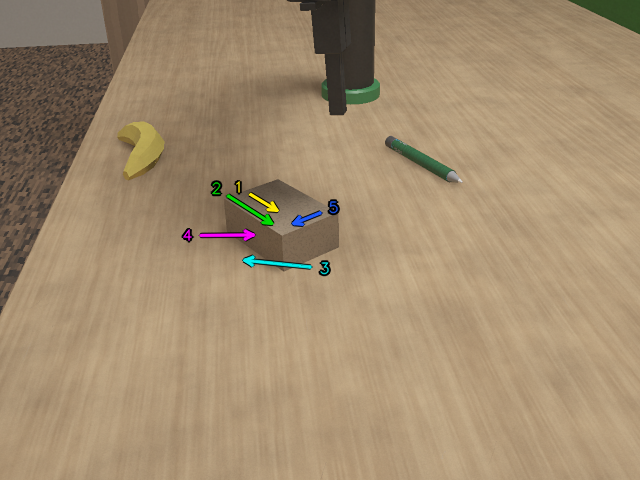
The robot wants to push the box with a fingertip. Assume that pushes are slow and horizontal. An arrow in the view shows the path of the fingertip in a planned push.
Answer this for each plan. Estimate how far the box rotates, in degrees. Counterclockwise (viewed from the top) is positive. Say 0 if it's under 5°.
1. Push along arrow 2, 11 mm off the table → 0
